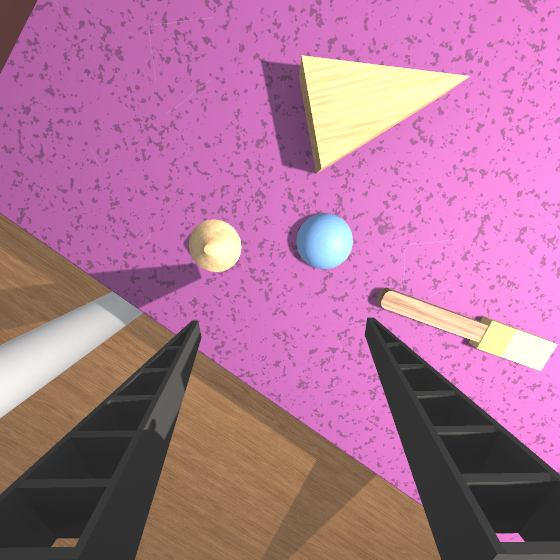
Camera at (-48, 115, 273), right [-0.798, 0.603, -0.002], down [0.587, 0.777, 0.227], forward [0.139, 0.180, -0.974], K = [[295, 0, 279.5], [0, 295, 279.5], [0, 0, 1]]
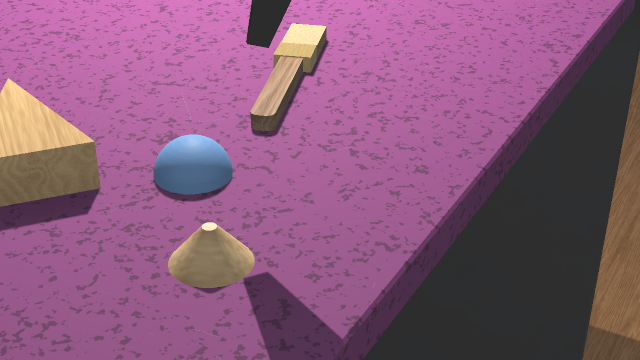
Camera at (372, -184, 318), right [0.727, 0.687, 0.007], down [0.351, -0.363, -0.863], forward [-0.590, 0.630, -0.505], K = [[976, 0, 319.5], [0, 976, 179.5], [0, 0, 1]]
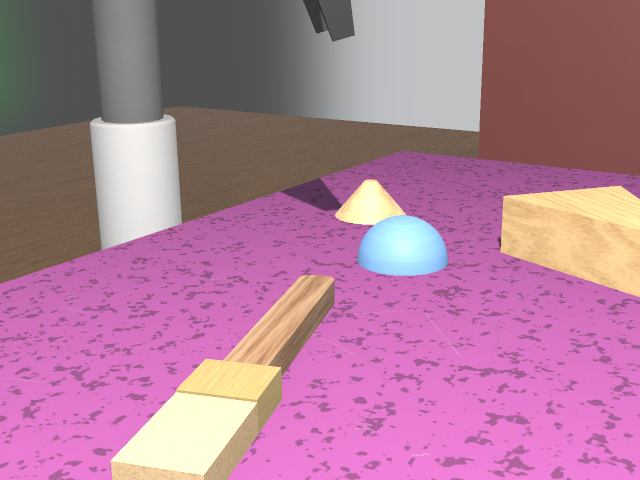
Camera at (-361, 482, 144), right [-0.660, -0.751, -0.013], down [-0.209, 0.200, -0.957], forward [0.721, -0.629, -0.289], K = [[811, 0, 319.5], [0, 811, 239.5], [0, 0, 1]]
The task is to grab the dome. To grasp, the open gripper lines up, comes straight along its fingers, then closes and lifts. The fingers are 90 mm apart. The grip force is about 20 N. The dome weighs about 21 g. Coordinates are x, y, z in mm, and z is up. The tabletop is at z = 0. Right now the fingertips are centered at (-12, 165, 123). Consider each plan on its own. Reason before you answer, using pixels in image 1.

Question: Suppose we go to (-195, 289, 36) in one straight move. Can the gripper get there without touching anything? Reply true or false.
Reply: Path of the gripper's tip: (282, 327) to (551, 274)
Height above the table: 123 mm to 36 mm
Nothing is in the way.
Answer: true

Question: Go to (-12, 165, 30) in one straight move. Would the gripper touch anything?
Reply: Path of the gripper's tip: (282, 327) to (282, 285)
Height above the table: 123 mm to 30 mm
Nothing is in the way.
Answer: No
